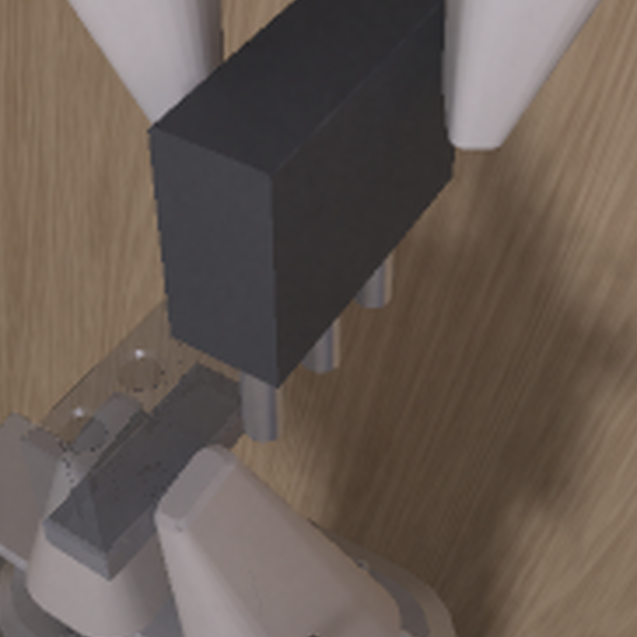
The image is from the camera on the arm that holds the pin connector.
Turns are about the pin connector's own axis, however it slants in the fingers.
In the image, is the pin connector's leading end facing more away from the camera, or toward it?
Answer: Away
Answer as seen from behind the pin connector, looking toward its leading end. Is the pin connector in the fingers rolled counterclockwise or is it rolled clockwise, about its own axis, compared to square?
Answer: Clockwise
